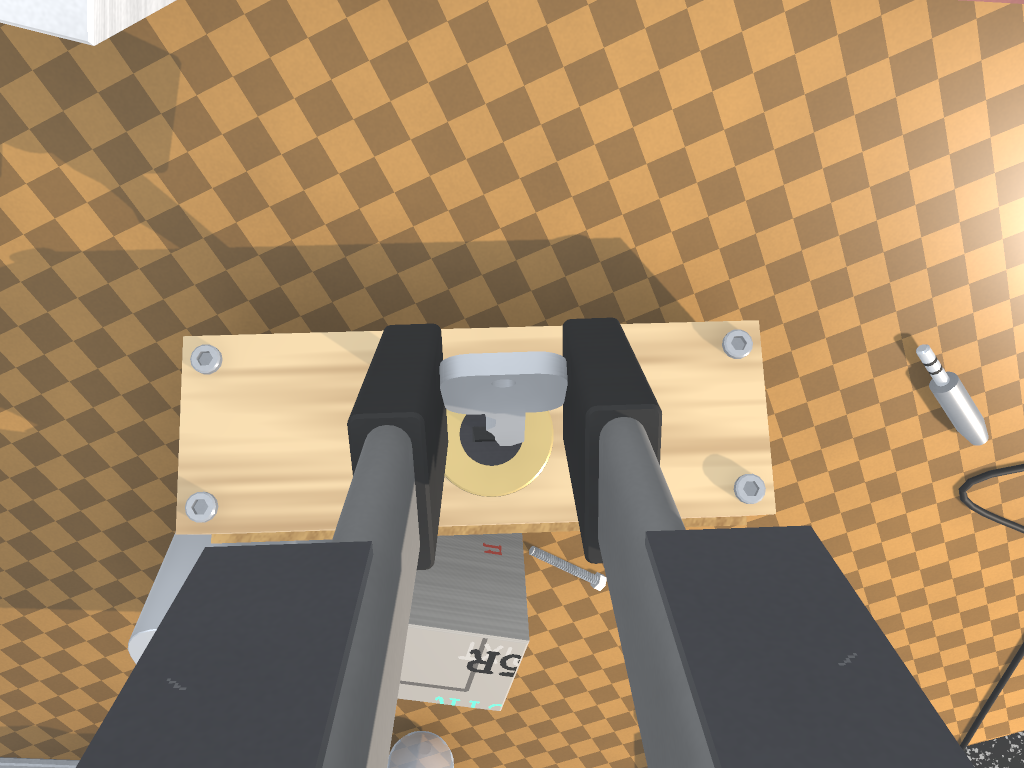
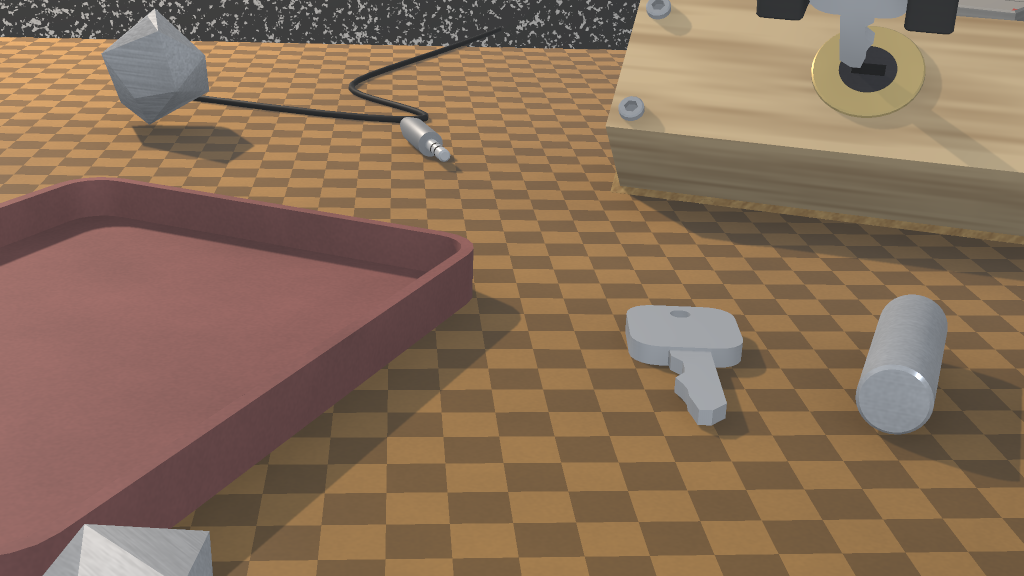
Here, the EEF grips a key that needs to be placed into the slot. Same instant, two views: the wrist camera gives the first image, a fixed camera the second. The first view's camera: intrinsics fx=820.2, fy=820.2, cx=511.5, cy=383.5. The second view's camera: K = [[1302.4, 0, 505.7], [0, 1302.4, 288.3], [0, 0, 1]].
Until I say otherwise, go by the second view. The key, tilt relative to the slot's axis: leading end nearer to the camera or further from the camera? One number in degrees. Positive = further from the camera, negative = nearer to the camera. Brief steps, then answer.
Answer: If it were straight, the key would be seen about 37° from end-on
It's seen about 28° from end-on
Its back end leans 37 - 28 = 9° nearer to the camera, so its leading end points further from the camera
So: +9
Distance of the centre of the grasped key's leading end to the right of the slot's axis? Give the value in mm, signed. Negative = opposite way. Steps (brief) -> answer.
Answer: Leading end at (856, 62), slot at (867, 69)
Gap along the axis ≈ 0.4 mm
Pushed straight in, it lands at (856, 63)
Its miss has a component of 12.0 px to the left
Scale that way ≈ 4.26 px/mm
Offset = 12.0 / 4.26 = 2.8 mm
So: -2.8
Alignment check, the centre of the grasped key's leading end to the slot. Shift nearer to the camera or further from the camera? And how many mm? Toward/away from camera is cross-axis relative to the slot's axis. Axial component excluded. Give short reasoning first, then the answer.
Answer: Leading end at (856, 62), slot at (867, 69)
Gap along the axis ≈ 0.4 mm
Pushed straight in, it lands at (856, 63)
Its miss has a component of 5.7 px further from the camera
Scale that way ≈ 3.37 px/mm
Offset = 5.7 / 3.37 = 1.7 mm
So: nearer, 1.7 mm
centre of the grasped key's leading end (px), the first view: (505, 439)
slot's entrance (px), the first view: (491, 433)
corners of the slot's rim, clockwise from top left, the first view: (472, 426), (510, 425), (511, 440), (472, 442)
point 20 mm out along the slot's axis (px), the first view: (491, 421)
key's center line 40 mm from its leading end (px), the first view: (503, 377)
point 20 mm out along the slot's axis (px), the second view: (871, 16)
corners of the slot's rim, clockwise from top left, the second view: (851, 62), (886, 65), (884, 76), (849, 73)
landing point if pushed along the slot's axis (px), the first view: (505, 439)
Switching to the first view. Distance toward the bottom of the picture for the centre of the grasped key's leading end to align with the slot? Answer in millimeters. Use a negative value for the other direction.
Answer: -1.3
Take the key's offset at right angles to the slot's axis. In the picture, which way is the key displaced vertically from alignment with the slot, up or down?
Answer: Down
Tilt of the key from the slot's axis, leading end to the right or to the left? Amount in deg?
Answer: right, 1 degree
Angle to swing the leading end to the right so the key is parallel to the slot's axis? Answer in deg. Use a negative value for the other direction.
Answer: -1
